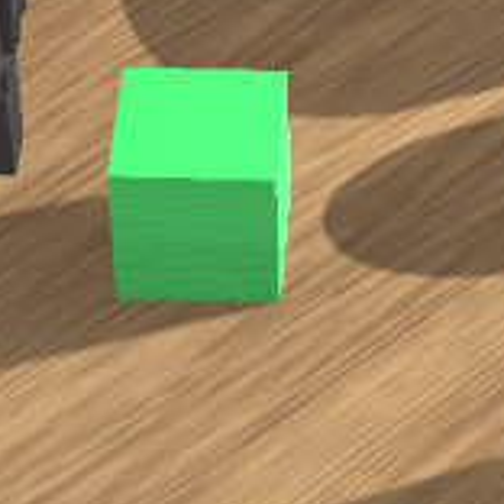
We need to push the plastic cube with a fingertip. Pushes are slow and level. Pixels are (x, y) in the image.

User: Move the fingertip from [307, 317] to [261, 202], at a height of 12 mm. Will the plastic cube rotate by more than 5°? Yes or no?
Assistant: Yes
